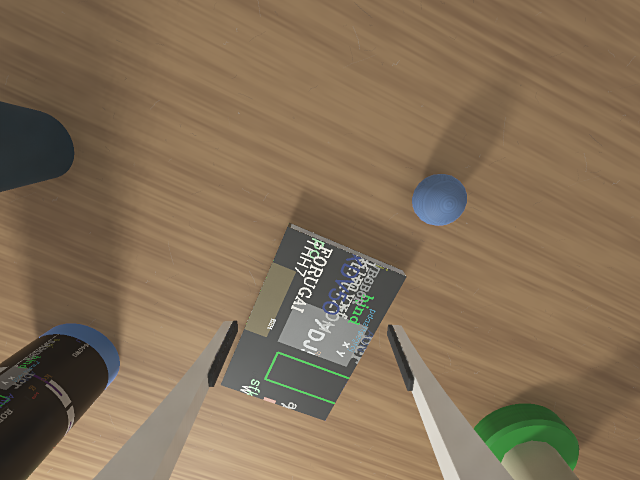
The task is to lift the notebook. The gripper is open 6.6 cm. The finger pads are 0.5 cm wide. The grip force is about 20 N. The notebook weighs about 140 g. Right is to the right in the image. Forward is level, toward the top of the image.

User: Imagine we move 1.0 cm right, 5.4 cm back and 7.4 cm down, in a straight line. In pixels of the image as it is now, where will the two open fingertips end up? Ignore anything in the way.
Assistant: [283, 334] and [374, 336]

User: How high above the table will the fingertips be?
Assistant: 2.8 cm

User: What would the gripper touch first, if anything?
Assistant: Nothing

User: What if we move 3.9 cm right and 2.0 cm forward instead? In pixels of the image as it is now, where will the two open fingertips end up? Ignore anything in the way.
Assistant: [326, 284] and [481, 288]

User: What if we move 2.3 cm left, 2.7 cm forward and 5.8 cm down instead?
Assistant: [219, 231] and [330, 234]

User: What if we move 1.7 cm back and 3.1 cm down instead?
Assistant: [254, 320] and [373, 323]

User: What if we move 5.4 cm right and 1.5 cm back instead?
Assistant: [359, 354] and [503, 357]
